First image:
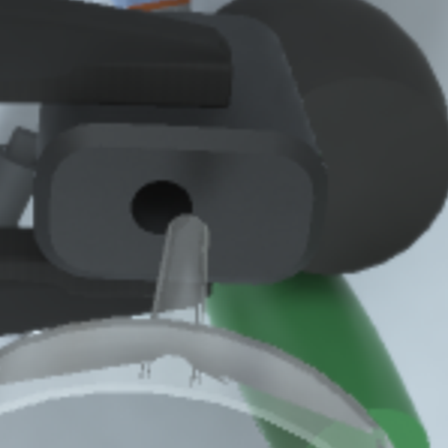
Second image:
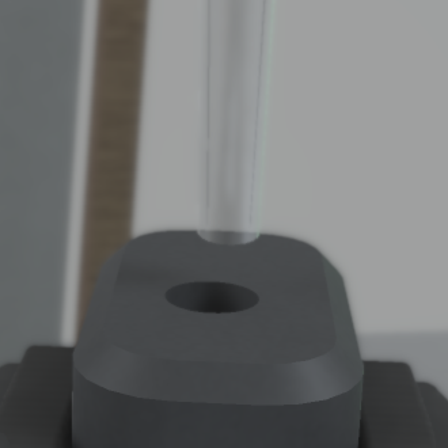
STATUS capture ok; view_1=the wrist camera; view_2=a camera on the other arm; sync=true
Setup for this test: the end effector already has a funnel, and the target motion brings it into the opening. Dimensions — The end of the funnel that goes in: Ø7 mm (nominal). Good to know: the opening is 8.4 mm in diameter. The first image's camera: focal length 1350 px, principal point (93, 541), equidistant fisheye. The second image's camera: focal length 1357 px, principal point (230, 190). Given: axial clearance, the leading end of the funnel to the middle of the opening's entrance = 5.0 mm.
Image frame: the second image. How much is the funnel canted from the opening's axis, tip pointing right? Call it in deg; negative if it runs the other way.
1
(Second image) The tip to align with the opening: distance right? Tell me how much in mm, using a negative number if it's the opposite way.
-1.2
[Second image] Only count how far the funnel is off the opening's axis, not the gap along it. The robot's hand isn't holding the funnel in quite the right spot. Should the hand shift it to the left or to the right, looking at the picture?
It should shift it to the left.
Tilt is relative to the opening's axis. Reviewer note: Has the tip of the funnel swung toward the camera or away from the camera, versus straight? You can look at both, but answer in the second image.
The tip has swung 6° away from the camera.
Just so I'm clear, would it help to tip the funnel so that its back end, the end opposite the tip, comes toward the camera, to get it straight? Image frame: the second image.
No
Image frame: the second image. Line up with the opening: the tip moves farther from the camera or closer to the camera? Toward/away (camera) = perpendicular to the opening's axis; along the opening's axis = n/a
Closer
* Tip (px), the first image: (188, 233)
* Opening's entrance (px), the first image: (161, 207)
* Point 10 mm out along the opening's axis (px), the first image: (165, 242)
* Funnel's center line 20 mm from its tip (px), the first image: (179, 307)
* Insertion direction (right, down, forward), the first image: [0.00, -0.65, 0.76]
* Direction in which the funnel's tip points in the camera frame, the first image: [0.11, -0.64, 0.76]
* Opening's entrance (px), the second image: (212, 296)
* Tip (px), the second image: (228, 232)
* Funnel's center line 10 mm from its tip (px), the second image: (232, 127)
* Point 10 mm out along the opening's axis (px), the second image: (216, 188)
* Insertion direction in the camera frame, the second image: [-0.05, 0.97, 0.26]
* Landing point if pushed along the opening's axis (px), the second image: (225, 285)
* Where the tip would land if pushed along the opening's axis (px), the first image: (185, 216)
